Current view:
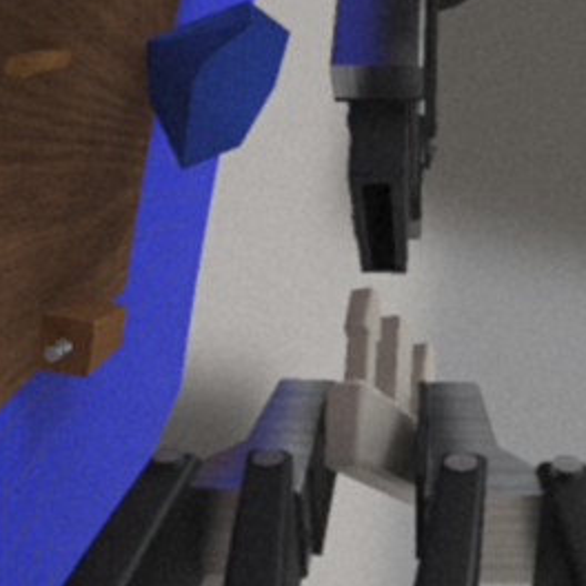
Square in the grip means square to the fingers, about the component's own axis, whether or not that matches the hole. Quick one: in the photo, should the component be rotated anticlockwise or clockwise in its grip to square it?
It should be rotated clockwise in its grip.
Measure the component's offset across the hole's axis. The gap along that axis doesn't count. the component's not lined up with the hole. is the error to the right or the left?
to the right
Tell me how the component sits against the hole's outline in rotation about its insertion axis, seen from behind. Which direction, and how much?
Counterclockwise, 21 degrees
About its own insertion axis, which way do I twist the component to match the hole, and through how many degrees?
Clockwise, through 21 degrees.
